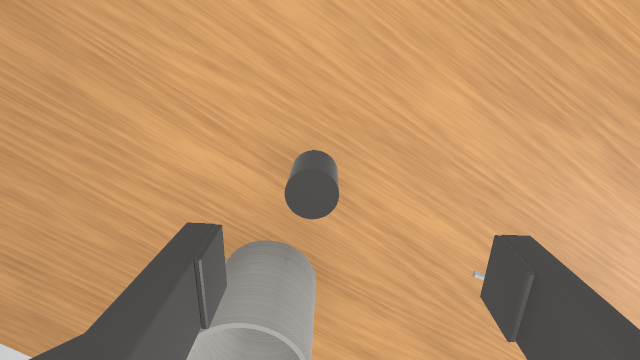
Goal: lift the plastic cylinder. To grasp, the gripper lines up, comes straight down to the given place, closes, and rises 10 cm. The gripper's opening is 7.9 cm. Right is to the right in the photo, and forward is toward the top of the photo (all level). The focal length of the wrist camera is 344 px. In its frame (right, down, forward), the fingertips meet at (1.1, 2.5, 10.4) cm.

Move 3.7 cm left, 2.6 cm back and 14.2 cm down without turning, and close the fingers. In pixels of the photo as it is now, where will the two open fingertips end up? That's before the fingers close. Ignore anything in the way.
(234, 175) and (343, 179)

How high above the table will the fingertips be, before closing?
1.9 cm

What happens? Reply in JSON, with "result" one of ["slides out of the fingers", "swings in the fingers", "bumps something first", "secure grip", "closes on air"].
{"result": "secure grip"}
